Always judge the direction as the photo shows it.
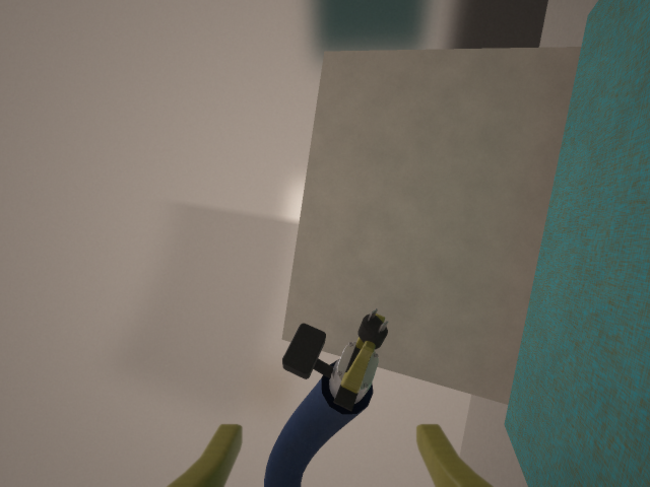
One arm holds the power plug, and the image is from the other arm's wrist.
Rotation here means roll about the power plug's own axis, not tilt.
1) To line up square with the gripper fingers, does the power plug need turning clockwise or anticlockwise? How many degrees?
30.2 deg anticlockwise

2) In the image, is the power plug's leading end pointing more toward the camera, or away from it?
Toward
